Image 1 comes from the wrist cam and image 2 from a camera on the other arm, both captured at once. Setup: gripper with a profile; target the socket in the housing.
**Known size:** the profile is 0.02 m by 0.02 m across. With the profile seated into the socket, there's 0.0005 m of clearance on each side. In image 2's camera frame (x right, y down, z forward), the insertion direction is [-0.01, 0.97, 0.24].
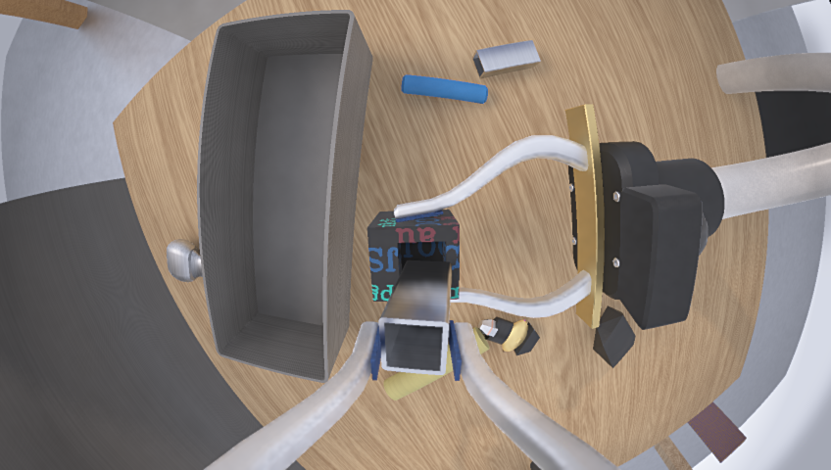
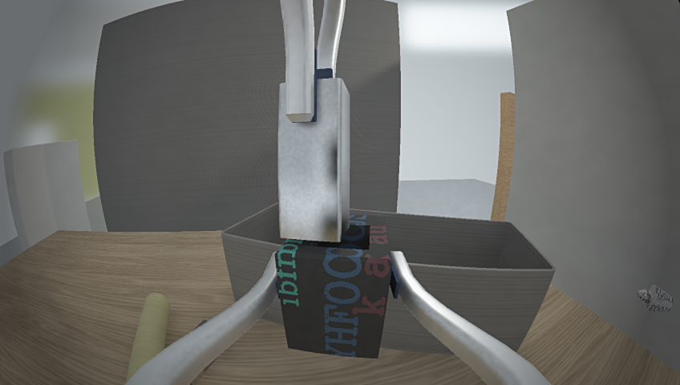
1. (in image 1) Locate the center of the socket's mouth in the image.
[422, 265]
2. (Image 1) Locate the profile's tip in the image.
[428, 282]
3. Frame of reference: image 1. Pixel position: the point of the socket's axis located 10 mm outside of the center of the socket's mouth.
[422, 273]
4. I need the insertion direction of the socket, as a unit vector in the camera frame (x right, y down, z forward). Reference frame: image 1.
[0.02, -0.24, 0.97]
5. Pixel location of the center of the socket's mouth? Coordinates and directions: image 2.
[339, 234]
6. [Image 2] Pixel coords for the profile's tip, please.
[317, 231]
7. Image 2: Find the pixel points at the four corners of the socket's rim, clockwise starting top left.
[317, 222], [370, 225], [369, 250], [302, 245]
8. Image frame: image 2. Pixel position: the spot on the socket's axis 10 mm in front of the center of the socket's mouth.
[340, 207]
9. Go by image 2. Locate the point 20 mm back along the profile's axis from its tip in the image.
[316, 172]
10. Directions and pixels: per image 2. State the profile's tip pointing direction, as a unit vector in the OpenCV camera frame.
[0.00, 0.99, 0.12]
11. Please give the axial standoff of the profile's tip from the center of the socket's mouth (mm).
1.6
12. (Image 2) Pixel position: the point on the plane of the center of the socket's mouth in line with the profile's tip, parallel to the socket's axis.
[317, 235]
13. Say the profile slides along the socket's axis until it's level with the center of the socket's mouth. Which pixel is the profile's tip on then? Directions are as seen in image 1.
[428, 280]
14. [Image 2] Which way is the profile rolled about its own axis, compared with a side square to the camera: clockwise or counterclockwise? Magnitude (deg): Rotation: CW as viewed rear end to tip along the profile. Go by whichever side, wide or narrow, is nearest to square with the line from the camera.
15° clockwise
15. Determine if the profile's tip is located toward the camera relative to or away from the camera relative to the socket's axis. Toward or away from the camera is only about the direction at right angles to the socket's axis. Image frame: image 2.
toward
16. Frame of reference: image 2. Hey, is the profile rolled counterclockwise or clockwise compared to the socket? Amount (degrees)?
2° clockwise
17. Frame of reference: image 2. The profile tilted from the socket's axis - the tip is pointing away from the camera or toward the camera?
toward
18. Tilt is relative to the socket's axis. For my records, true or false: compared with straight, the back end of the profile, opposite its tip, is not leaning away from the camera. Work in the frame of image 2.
False
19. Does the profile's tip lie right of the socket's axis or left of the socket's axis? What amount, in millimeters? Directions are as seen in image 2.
7.9 mm left
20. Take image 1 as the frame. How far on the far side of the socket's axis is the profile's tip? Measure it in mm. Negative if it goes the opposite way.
+7.7
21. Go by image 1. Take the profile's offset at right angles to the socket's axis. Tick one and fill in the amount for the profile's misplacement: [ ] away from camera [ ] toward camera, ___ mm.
Away from camera, 7.7 mm
